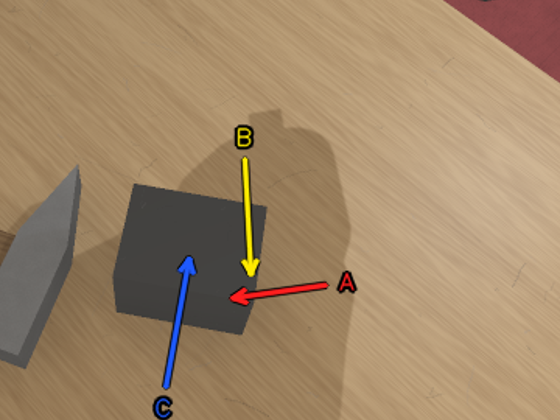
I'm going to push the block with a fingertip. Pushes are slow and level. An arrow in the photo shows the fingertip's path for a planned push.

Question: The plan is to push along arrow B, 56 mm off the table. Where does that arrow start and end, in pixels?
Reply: From (245, 159) to (251, 273)

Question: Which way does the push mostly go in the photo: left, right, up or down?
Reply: down

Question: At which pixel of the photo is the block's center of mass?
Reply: (189, 261)

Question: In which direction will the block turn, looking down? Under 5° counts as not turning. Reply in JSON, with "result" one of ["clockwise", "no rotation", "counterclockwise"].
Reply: {"result": "clockwise"}
